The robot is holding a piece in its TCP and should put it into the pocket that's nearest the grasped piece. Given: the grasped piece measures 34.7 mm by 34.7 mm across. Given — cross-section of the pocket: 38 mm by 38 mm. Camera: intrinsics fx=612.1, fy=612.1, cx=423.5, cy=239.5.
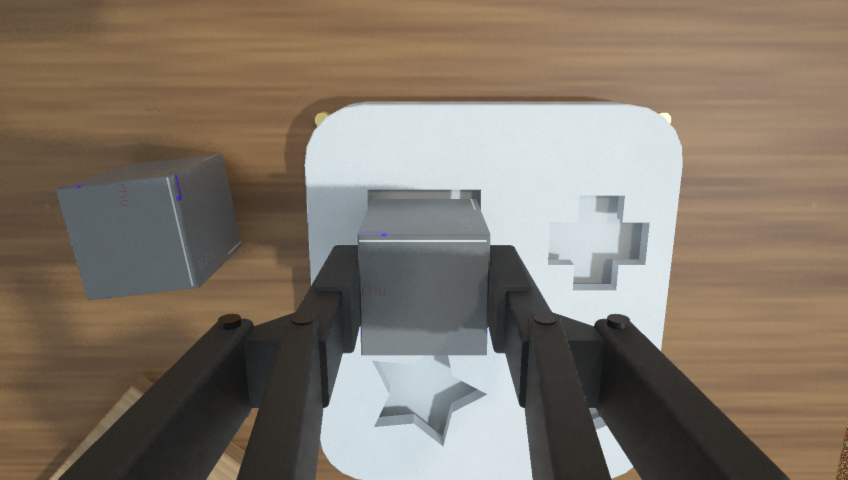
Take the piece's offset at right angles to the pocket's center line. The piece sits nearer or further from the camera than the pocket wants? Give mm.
Further, 1 mm.
